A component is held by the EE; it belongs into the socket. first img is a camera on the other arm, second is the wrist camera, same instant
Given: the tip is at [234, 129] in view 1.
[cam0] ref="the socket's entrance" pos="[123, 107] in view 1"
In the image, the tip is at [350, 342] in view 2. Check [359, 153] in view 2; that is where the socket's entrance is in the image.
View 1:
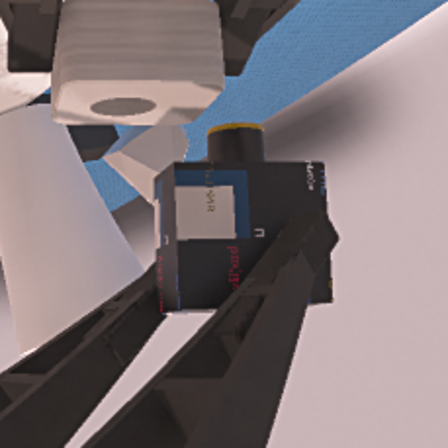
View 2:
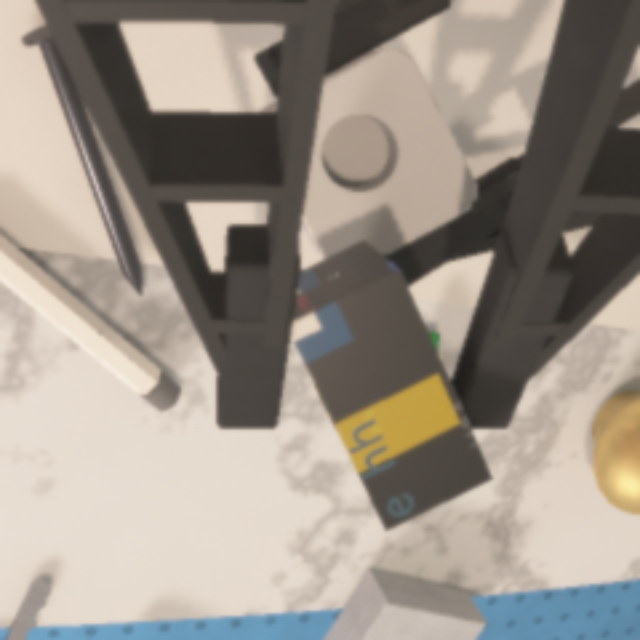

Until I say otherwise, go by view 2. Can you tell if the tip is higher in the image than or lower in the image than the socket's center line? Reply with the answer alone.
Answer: lower

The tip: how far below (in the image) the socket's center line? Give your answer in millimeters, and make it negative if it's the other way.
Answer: 31

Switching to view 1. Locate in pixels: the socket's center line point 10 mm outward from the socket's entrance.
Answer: [124, 158]

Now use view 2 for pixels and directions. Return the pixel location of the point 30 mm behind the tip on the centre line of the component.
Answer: [382, 389]

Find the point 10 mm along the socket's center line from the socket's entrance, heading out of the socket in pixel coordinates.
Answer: [370, 156]

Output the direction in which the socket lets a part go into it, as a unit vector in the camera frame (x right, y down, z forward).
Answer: [-0.03, -0.23, 0.97]

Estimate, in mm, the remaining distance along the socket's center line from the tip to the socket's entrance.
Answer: 0 mm

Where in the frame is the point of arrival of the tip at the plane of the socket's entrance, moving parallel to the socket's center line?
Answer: [350, 342]

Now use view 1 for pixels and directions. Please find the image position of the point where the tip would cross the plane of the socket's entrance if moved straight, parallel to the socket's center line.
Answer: [234, 128]

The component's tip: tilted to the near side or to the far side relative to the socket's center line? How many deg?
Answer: 0°
